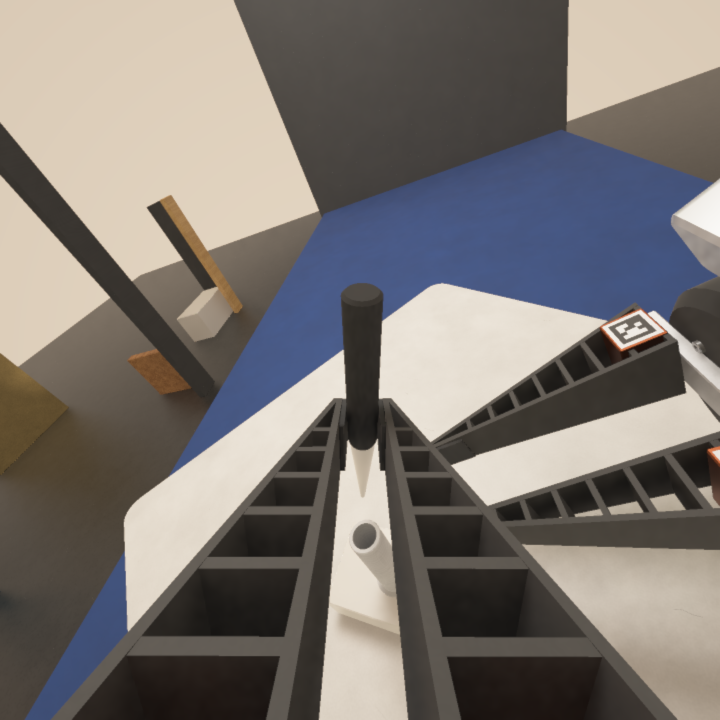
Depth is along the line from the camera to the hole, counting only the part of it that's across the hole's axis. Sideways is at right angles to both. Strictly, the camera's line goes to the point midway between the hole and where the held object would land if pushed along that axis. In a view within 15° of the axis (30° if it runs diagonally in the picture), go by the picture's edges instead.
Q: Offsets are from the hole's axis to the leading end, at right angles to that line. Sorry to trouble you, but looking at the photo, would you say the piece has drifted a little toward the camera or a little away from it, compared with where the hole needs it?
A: away
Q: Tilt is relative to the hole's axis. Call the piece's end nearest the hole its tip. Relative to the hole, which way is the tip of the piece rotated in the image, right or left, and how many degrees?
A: Left, 14 degrees
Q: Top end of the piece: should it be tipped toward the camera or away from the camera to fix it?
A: away
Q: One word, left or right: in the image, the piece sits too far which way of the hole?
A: right
